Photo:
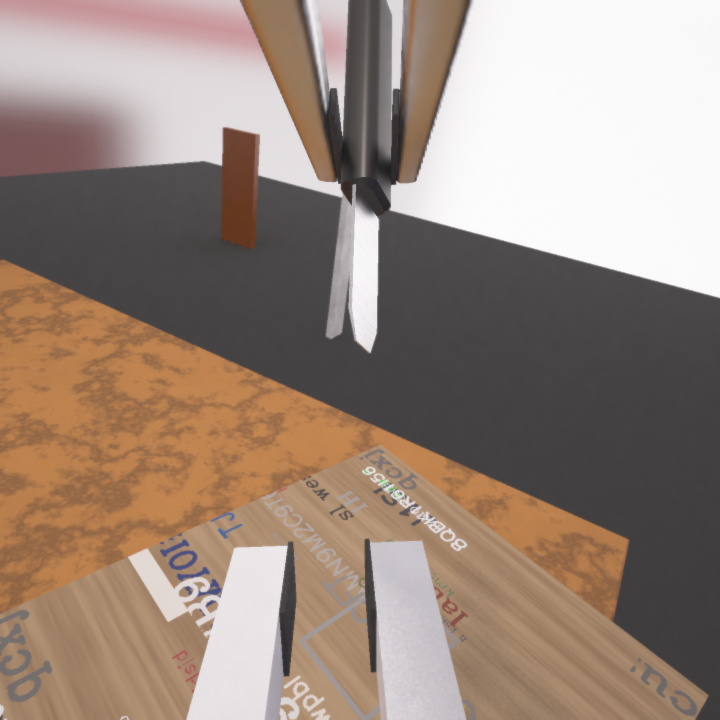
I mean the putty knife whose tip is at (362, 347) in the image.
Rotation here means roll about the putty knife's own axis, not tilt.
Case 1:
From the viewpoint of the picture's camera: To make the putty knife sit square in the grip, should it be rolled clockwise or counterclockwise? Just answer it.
Clockwise
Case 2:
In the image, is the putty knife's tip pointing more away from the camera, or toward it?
Toward
